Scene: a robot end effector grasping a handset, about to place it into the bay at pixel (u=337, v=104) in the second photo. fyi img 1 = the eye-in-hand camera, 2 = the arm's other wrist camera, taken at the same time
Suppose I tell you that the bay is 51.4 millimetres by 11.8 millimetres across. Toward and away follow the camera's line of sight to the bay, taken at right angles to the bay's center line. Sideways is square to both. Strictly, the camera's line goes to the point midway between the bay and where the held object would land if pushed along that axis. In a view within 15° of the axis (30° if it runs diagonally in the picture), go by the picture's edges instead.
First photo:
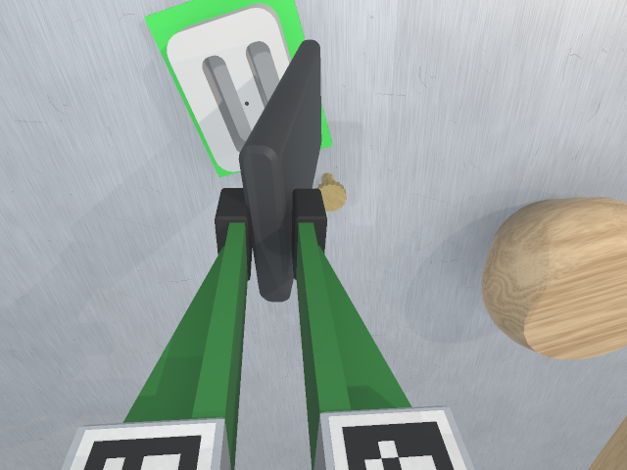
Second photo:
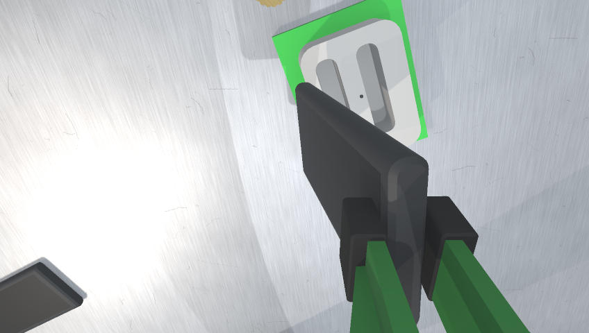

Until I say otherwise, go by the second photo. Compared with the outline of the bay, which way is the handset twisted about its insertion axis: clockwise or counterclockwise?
It's twisted clockwise.
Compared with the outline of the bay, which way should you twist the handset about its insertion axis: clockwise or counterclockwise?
Twist it counterclockwise.
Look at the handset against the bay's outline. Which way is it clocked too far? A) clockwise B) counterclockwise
A
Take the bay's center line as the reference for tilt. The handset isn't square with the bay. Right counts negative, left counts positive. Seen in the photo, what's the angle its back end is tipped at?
-9°
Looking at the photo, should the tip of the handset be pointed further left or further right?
It should be pointed further right.
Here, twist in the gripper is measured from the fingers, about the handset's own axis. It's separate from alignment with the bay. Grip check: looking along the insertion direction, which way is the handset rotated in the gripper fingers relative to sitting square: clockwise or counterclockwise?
Counterclockwise
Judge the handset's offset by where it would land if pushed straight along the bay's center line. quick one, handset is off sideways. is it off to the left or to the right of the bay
to the left
